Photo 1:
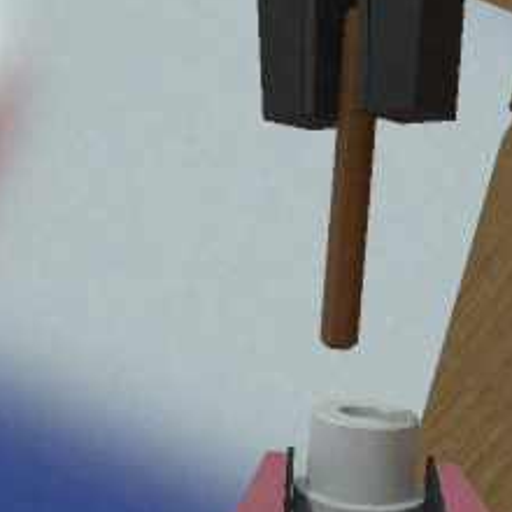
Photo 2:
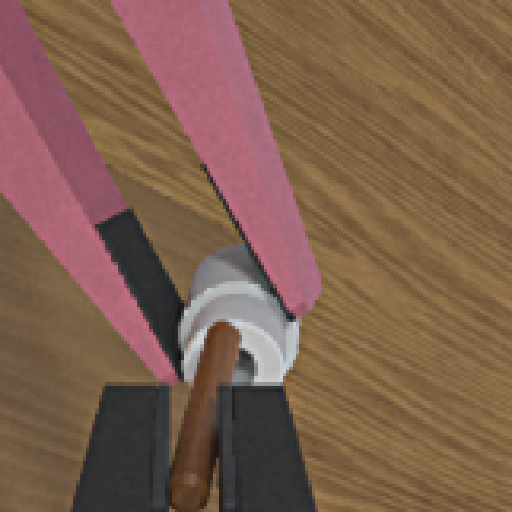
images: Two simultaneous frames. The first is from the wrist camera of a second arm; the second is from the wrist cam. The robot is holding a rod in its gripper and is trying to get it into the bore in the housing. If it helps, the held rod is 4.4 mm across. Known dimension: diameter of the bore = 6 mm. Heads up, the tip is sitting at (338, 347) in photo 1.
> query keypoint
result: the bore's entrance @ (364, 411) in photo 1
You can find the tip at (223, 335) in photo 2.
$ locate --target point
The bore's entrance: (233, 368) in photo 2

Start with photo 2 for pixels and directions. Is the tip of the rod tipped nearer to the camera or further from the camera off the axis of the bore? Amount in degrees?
0 degrees
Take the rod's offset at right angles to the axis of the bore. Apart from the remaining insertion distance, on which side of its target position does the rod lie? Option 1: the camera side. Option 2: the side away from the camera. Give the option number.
1
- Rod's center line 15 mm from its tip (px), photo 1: (349, 215)
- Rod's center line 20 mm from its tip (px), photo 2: (206, 411)
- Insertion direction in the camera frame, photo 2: [0.10, -0.19, 0.98]
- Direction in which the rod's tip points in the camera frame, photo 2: [0.12, -0.19, 0.98]
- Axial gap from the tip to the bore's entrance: 9 mm
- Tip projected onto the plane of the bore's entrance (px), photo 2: (229, 306)
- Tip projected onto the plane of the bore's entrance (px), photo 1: (332, 425)
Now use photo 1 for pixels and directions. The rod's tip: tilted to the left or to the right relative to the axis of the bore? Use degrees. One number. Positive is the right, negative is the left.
-1
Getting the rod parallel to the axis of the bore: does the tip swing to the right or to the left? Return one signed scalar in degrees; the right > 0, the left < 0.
1
